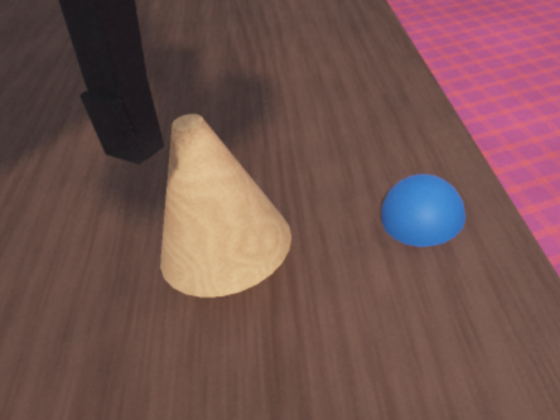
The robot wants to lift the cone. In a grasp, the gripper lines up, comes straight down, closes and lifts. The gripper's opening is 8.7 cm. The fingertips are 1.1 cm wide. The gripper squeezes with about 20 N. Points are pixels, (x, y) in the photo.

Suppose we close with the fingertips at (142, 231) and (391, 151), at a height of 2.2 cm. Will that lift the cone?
Yes
